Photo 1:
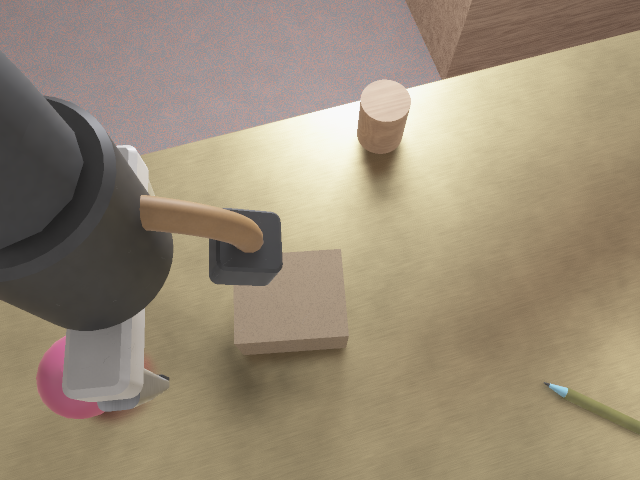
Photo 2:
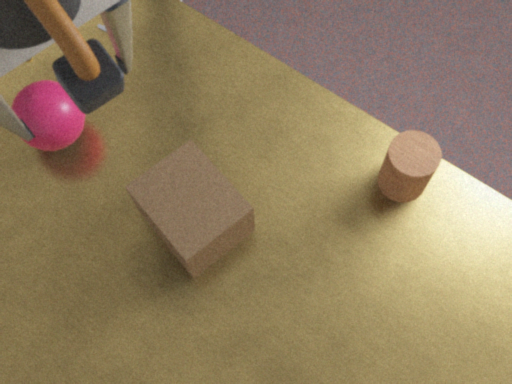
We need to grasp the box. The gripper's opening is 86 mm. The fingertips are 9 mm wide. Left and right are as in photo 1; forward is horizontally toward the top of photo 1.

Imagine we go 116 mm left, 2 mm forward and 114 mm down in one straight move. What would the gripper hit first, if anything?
The ball
